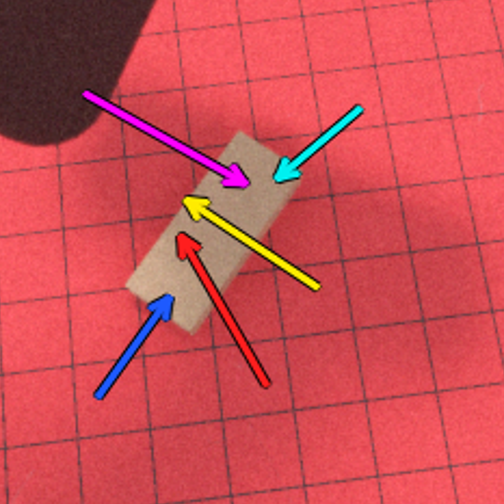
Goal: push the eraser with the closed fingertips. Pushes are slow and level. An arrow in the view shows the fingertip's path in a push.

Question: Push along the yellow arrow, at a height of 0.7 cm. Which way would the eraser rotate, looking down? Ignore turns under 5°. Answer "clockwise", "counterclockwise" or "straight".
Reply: counterclockwise
